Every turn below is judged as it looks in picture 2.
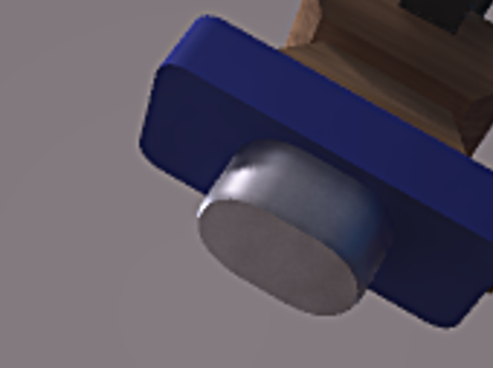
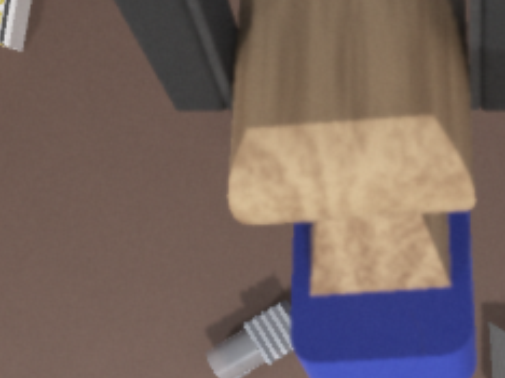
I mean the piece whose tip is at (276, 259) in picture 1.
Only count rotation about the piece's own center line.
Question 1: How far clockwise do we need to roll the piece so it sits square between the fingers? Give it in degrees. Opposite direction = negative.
2
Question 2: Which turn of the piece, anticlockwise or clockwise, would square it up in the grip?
Clockwise
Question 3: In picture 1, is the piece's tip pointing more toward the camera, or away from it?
Toward
